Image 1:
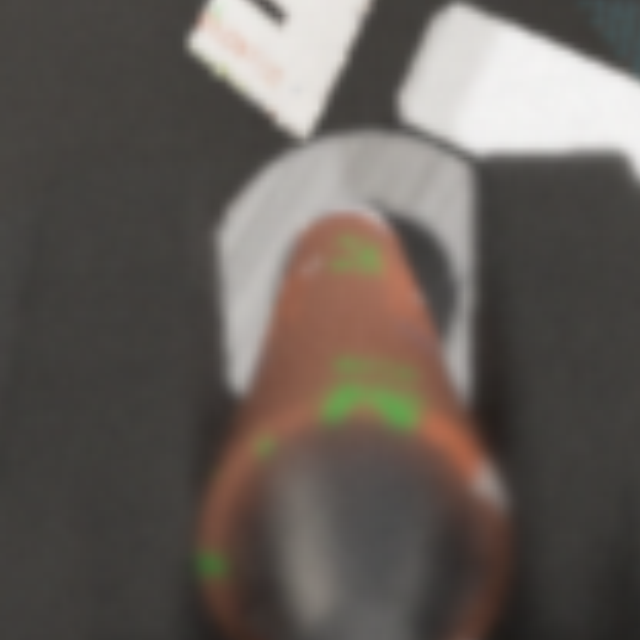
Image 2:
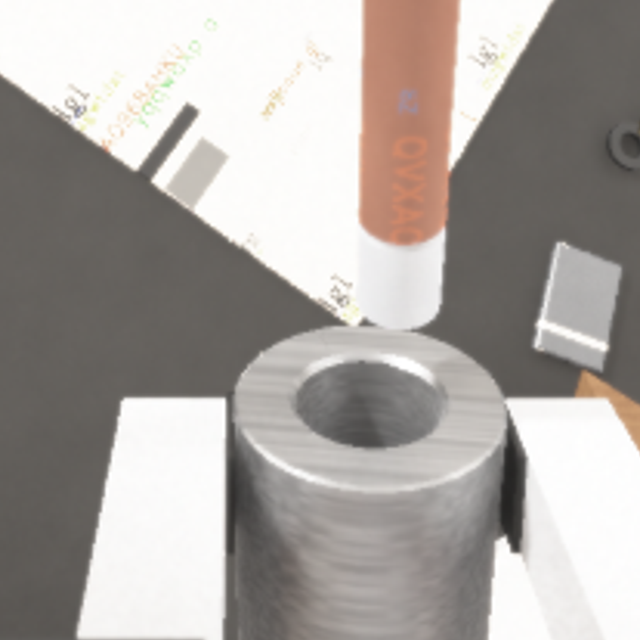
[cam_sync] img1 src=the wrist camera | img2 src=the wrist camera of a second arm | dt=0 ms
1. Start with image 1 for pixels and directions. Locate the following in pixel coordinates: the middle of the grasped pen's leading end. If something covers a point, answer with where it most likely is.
(345, 256)

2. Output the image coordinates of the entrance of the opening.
(365, 296)

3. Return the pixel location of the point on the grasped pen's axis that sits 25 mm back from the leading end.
(346, 281)

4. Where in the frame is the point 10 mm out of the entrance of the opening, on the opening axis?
(350, 297)

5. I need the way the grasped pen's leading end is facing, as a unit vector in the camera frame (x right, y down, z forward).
[0.07, -0.22, 0.97]

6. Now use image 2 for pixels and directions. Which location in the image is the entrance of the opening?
(368, 397)

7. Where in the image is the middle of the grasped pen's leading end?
(397, 307)

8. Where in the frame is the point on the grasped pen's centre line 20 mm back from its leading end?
(403, 165)

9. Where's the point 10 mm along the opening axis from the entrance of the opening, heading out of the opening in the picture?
(370, 324)

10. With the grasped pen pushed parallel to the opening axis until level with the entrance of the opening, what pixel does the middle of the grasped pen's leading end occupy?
(394, 387)

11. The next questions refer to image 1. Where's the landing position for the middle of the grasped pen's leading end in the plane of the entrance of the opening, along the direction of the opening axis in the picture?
(363, 258)

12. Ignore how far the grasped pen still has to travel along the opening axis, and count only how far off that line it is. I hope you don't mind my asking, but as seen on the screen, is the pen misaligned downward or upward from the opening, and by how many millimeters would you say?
Upward, 3.7 mm

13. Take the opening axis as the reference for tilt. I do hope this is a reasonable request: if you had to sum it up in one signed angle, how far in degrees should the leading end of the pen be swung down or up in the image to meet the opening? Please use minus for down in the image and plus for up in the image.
-5°
